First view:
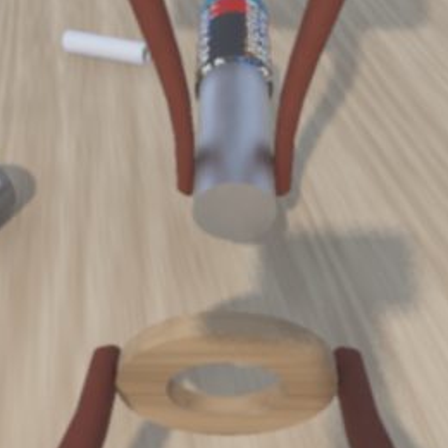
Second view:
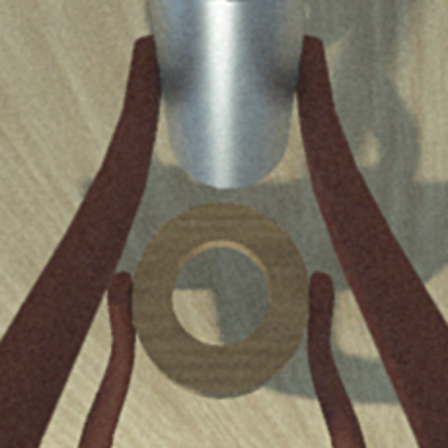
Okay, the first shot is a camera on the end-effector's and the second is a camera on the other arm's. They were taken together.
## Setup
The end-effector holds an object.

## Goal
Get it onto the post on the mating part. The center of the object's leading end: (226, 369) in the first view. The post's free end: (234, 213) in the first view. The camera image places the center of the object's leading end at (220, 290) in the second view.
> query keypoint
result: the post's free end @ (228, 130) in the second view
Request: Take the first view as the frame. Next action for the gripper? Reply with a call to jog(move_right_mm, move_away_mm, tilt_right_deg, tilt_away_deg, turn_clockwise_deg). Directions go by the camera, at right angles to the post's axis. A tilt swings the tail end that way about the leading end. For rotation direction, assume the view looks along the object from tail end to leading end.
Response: jog(1.7, 12.6, 0, 0, 0)
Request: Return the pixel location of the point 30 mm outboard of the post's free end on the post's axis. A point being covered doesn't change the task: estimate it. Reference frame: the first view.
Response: (234, 304)
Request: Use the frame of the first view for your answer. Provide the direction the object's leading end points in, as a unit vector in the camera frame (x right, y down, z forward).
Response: [0.01, -0.78, 0.63]
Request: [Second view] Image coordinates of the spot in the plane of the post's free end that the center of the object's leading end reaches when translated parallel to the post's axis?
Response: (218, 194)
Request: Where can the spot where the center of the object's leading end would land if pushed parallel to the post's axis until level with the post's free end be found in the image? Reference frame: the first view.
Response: (227, 179)
